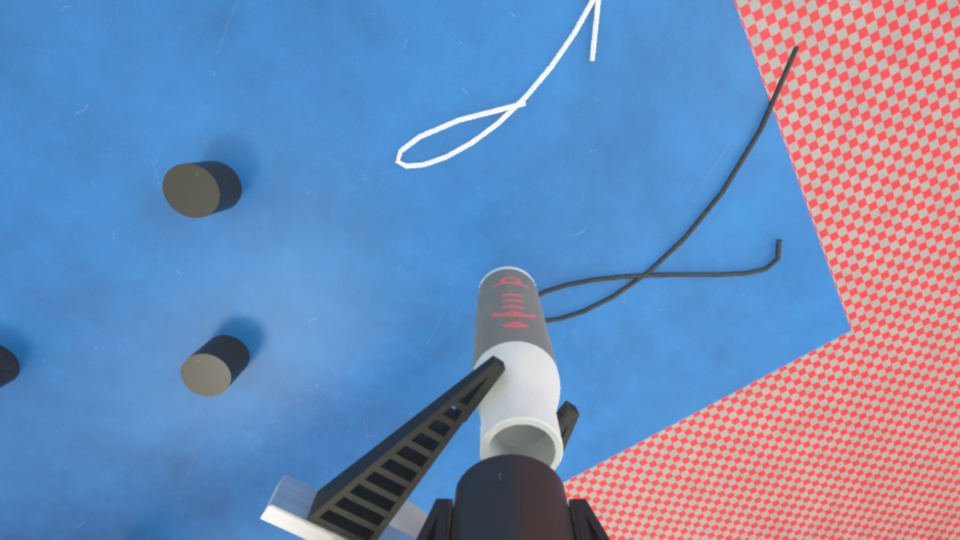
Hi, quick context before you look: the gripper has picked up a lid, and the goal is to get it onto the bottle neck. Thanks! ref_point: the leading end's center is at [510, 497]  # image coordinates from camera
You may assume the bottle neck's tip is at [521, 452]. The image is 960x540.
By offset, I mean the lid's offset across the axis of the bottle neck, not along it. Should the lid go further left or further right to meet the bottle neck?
right

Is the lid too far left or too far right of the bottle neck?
left

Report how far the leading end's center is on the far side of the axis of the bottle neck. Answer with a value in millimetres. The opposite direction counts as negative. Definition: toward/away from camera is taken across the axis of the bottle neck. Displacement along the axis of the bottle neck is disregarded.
4.9

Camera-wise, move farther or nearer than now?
Nearer

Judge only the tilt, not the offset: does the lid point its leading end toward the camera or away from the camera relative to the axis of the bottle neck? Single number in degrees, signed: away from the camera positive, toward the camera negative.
0

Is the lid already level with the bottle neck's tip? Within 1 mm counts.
no
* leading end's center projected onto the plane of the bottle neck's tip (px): [508, 467]
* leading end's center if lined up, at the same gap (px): [524, 481]
